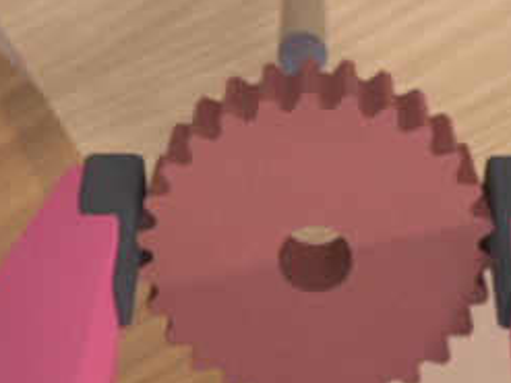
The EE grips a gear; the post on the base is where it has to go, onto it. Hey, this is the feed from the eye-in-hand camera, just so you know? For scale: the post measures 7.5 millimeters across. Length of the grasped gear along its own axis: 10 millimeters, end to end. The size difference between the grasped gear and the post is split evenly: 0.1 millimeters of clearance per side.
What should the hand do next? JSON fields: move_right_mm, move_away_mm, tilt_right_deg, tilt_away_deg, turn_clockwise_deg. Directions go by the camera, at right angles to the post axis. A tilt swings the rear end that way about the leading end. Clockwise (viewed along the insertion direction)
{"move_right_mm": -1.9, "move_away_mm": -1.3, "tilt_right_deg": 0, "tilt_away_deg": 0, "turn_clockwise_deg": 0}
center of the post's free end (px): x=302, y=55
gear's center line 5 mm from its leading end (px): x=315, y=236
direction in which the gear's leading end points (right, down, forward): [0.01, -0.27, 0.96]
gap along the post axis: 43.8 mm
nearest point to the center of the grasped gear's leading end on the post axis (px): x=298, y=202
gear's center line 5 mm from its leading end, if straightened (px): x=315, y=236
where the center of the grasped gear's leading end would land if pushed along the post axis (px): x=315, y=64
